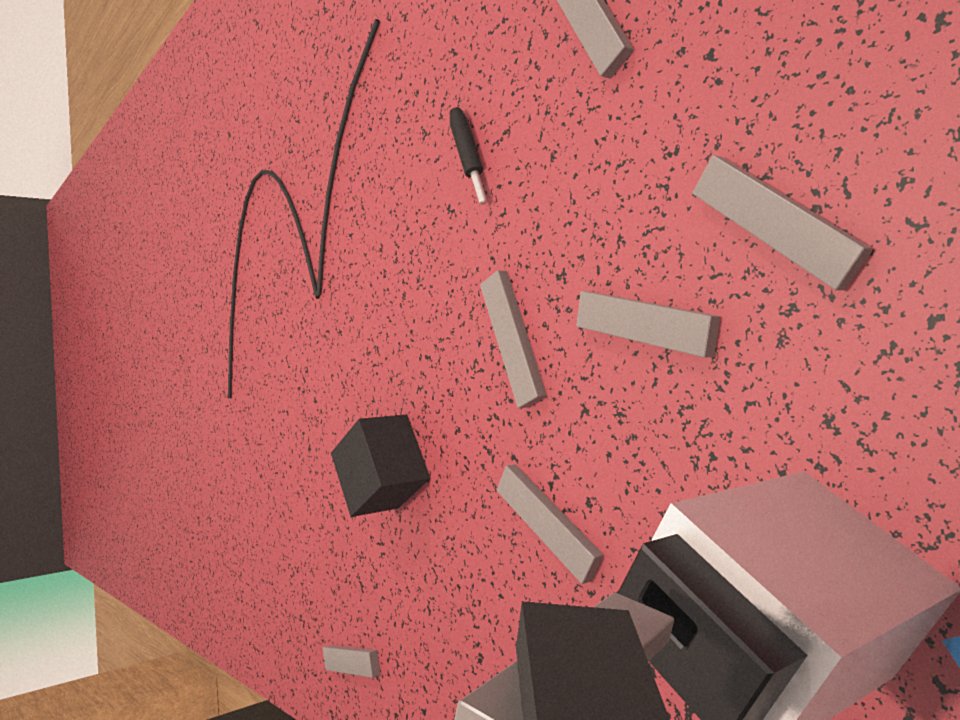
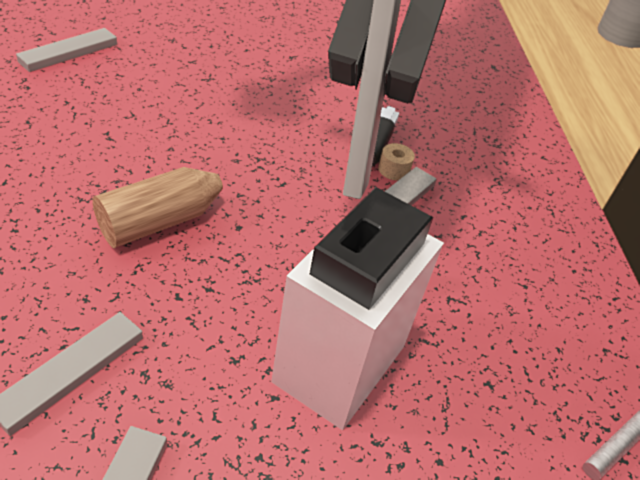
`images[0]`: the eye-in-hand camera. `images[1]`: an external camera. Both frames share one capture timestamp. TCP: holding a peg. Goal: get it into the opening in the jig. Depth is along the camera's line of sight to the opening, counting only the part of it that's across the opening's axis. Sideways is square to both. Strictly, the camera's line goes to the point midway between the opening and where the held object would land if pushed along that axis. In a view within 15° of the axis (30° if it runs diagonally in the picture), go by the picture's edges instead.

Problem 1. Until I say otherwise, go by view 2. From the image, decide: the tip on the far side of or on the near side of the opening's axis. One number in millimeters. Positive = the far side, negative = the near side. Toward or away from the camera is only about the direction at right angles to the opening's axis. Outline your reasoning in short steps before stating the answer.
View 2: tip at (355,189), opening at (360,234)
View 1: tip at (640,616), opening at (666,614)
Let g be the gap along the axis, d the offset away from view 2's camera, and s the offset to the right in view 2
s ≈ -5.4 mm
In view 2 it looks 14.5 mm out along the axis: 0.72 g + 0.69 d + 0.01 s = 14.5
In view 1 it looks 5.8 mm out along the axis: 0.67 g - 0.58 d + 0.46 s = 5.8
Solving: g = 16.1 mm, d = 4.3 mm
Answer: 4.3
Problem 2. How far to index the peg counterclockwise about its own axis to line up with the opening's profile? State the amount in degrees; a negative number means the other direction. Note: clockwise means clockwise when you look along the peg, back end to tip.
-17
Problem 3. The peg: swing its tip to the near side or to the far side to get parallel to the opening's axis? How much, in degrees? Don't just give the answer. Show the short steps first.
If it were straight, the peg would be seen about 50° from end-on
It's seen about 68° from end-on
Its back end leans 68 - 50 = 18° to the far side, so its tip points to the near side
Answer: far side, 18°
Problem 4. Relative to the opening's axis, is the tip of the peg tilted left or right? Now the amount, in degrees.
right, 3°
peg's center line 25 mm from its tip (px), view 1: (595,654)
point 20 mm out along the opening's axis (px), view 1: (613,634)
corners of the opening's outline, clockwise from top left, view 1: (650,580), (697,628), (684,649), (638,601)
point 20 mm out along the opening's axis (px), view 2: (371,192)
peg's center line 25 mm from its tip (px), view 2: (367,119)
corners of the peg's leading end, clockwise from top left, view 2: (351,180), (368,184), (360,199), (342,195)
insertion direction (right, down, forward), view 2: [-0.13, 0.69, 0.71]
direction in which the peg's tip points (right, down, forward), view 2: [-0.13, 0.88, 0.45]
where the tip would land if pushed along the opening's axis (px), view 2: (348,223)
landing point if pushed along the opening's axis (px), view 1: (683,600)
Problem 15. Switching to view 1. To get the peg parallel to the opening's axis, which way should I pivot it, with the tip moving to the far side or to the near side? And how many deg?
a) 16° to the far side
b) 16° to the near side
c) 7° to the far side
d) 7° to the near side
b
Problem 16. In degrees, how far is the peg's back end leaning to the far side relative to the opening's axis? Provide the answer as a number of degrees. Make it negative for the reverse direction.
-16
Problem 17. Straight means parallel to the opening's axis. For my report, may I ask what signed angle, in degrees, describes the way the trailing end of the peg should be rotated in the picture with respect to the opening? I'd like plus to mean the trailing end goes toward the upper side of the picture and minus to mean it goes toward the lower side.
+9°
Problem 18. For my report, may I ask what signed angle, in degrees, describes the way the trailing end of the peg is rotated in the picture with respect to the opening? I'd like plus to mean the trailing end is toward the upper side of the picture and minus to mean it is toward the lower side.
-9°
